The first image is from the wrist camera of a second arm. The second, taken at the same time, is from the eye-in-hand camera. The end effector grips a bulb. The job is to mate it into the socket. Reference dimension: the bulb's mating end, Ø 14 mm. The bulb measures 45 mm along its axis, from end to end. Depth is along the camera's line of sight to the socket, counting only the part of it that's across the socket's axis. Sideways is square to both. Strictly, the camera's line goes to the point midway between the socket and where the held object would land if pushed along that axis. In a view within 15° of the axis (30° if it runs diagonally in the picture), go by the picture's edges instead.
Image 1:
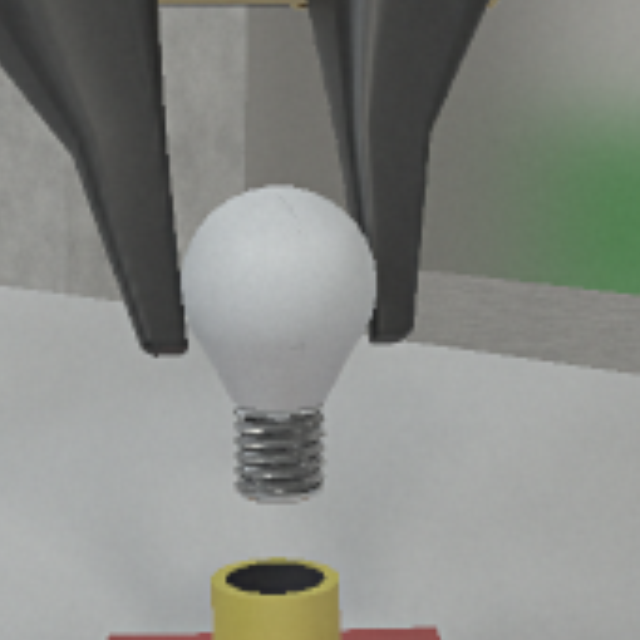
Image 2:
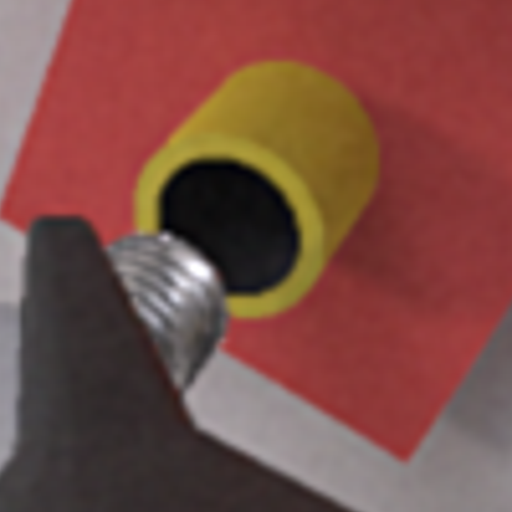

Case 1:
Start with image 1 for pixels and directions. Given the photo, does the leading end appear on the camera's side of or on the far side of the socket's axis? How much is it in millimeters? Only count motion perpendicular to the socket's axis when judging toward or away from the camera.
Camera's side, 0.9 mm
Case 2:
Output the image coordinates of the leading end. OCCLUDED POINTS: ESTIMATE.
[279, 491]
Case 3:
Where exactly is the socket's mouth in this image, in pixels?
[275, 577]
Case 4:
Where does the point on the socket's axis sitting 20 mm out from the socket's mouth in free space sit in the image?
[273, 450]
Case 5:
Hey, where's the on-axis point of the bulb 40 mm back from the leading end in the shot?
[278, 224]
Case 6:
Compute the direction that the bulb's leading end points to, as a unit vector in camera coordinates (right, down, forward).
[-0.04, 0.97, 0.24]
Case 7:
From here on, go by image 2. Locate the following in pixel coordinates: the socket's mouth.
[227, 227]
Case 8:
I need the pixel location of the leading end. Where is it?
[160, 297]
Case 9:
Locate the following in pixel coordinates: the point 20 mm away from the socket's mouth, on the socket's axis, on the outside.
[145, 328]
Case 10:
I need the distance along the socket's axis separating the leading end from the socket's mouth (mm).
13.9 mm
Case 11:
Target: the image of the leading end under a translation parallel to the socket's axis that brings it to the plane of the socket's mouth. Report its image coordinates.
[216, 229]
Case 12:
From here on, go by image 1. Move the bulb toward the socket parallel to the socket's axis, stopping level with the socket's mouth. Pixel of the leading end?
[280, 579]
